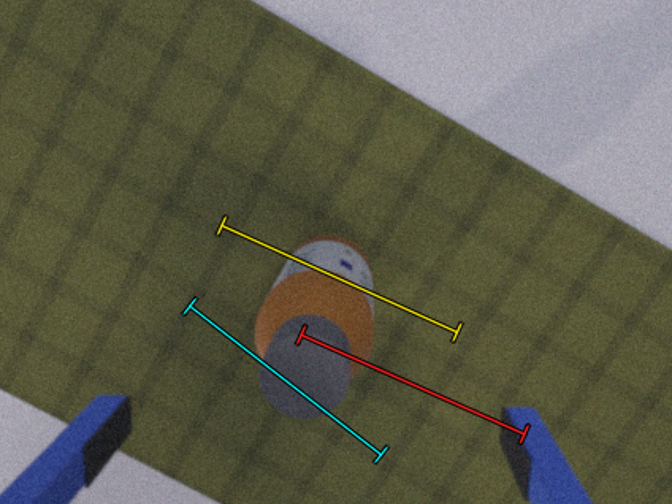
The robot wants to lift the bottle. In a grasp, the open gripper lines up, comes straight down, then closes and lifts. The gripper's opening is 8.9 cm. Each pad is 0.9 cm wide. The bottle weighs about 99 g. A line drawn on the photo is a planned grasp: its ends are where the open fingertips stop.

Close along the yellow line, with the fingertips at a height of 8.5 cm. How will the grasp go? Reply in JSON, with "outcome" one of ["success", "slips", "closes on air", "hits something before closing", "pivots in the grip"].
{"outcome": "closes on air"}
